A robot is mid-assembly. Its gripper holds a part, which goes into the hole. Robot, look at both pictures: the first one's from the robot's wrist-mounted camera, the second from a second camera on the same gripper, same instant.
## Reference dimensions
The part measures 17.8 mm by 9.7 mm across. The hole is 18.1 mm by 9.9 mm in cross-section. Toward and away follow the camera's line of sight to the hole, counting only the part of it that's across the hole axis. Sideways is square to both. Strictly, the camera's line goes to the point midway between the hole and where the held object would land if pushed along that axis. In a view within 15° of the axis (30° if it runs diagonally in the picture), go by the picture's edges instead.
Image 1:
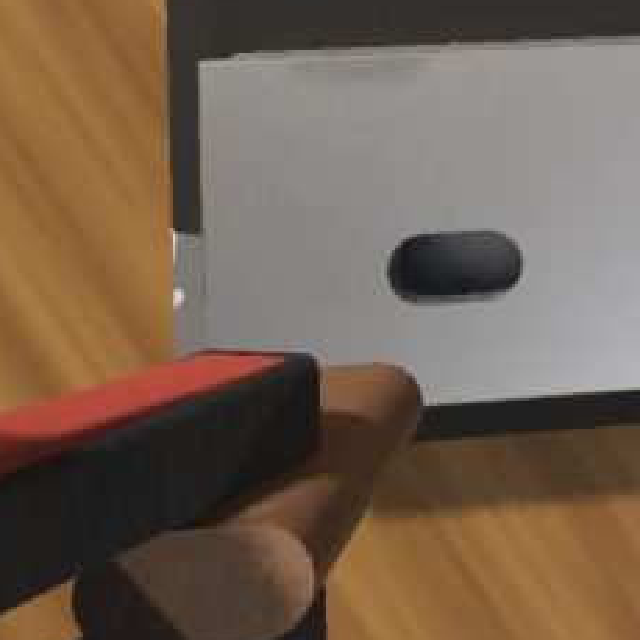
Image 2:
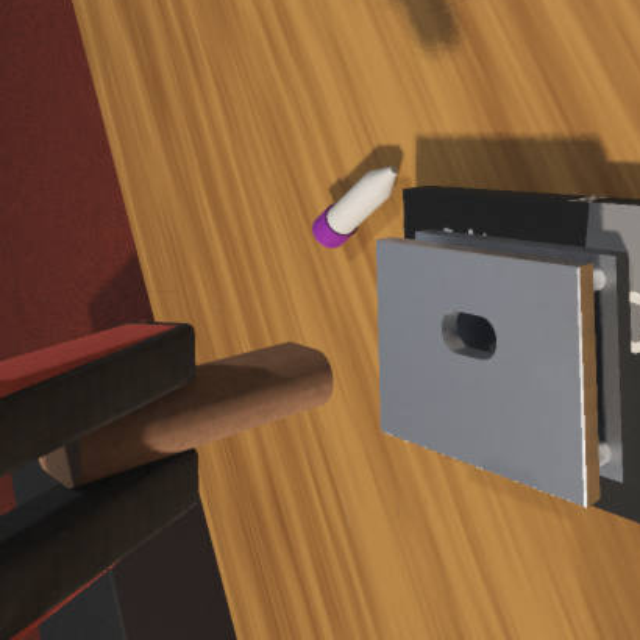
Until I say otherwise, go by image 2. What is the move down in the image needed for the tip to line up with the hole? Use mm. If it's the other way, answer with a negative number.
+3
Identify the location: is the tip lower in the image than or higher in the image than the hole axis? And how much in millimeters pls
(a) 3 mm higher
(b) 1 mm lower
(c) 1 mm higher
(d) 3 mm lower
a
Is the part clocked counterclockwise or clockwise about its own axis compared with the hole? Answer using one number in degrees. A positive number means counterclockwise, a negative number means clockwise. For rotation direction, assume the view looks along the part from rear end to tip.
0
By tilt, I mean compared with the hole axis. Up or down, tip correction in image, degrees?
Up 2°
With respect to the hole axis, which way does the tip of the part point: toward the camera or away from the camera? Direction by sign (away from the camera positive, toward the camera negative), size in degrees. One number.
0
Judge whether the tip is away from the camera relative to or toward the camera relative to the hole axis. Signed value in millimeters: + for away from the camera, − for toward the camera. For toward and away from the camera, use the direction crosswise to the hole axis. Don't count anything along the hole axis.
-5
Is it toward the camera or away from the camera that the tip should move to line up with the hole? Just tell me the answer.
away
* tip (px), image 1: (336, 410)
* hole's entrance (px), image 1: (455, 267)
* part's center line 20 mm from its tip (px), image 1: (277, 485)
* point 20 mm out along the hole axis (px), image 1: (422, 303)
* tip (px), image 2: (304, 372)
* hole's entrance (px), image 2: (468, 335)
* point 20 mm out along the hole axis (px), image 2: (400, 358)
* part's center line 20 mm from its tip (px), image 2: (197, 403)
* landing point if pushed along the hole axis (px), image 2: (478, 315)
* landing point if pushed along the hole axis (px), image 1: (430, 304)
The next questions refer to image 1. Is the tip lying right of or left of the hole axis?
left
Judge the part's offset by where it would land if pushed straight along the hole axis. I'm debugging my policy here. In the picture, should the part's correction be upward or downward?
Upward
